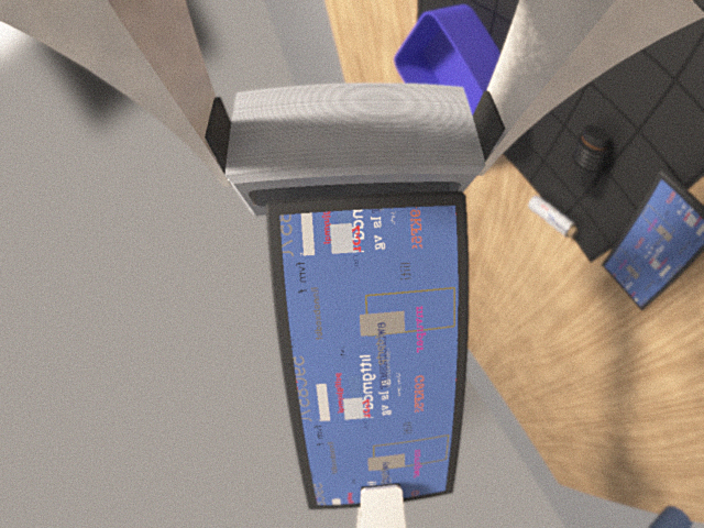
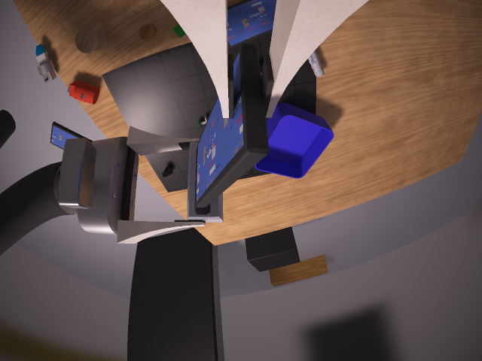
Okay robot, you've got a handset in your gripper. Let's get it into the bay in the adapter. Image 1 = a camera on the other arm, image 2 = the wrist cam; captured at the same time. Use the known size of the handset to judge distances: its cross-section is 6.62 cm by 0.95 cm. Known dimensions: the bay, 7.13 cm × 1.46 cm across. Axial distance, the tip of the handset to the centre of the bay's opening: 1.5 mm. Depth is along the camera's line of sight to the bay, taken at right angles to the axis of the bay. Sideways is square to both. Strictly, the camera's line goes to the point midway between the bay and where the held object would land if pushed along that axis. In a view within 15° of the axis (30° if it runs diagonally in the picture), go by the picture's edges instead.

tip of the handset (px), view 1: (367, 194)
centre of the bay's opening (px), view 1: (355, 193)
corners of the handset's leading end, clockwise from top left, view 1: (269, 200), (461, 191), (454, 192), (273, 202)
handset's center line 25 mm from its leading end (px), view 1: (372, 270)
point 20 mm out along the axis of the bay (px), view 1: (360, 251)
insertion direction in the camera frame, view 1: [-0.06, -0.97, 0.23]
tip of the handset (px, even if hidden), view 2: (200, 174)
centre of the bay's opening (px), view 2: (202, 178)
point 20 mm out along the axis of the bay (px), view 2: (199, 171)
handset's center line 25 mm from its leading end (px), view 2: (206, 165)
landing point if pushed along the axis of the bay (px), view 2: (201, 174)
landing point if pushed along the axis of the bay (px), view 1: (367, 190)

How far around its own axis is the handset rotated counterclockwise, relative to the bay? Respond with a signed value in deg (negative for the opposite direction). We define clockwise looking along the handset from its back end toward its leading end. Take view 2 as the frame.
0

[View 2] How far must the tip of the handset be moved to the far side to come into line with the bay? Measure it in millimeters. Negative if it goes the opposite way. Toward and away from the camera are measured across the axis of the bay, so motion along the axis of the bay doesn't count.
-4.1

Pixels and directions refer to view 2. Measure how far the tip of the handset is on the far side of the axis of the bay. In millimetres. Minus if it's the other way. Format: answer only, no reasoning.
4.1

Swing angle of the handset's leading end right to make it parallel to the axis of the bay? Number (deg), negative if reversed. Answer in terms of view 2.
17
